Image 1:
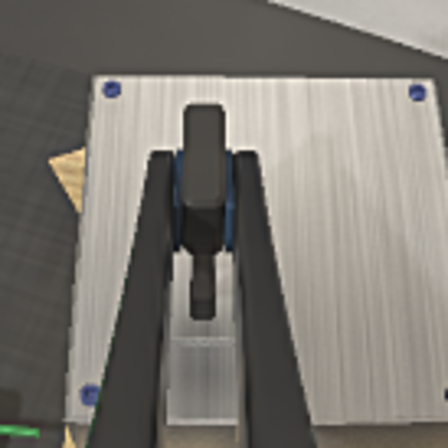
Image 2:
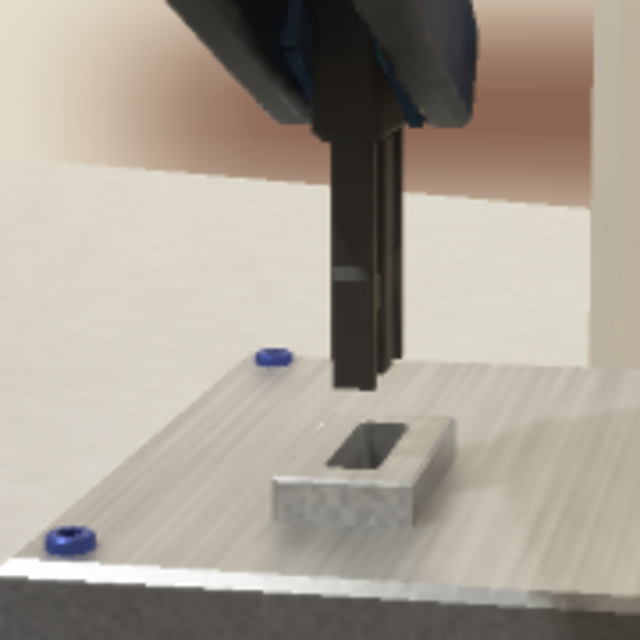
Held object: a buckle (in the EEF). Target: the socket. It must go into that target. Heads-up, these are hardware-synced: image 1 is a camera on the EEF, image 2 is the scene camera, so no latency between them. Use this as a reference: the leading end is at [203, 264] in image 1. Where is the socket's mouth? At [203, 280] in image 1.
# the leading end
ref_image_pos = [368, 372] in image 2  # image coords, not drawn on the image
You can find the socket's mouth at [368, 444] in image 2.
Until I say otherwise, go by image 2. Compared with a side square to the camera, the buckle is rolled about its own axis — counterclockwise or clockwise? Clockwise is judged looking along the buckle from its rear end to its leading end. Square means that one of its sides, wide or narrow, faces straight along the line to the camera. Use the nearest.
clockwise

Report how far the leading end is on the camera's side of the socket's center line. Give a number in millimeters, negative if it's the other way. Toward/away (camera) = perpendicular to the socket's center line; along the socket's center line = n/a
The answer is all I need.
-0.1

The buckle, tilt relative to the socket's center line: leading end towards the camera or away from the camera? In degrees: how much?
0 degrees

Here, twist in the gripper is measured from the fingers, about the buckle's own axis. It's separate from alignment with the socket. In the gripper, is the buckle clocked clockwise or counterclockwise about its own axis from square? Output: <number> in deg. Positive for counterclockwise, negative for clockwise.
0

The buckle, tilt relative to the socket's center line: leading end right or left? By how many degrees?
0 degrees

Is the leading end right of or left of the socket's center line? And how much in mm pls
0.0 mm
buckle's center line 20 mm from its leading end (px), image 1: [203, 217]
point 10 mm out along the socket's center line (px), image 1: [203, 259]
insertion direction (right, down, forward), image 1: [0.00, 0.54, 0.84]
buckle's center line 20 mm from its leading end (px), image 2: [368, 173]
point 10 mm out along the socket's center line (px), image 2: [368, 347]
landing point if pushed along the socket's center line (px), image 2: [369, 444]
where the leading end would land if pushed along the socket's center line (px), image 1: [203, 280]
